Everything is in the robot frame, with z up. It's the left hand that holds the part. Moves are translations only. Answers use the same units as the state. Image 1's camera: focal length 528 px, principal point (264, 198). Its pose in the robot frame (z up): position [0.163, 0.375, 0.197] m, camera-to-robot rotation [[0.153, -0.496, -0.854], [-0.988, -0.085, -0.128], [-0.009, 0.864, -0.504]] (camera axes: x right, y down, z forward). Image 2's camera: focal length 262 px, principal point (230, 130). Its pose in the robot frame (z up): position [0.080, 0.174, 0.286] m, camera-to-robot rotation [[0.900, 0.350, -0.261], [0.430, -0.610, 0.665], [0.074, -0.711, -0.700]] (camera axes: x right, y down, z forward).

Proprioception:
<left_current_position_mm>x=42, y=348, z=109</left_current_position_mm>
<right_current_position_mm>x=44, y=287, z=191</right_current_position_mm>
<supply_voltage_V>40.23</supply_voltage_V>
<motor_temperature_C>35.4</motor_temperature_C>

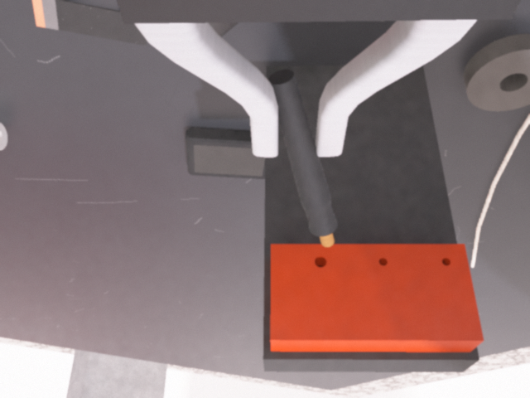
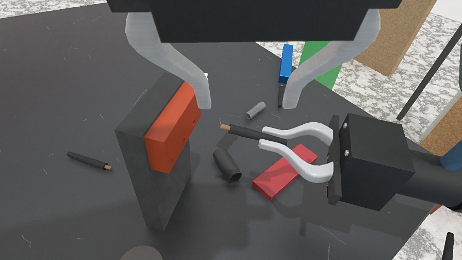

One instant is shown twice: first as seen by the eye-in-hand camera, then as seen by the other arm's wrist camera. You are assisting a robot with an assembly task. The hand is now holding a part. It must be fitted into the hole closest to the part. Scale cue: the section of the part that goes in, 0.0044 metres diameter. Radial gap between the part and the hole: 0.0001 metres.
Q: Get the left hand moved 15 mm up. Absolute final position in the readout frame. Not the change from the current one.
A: x=42, y=348, z=124
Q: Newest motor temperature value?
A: 35.4 C
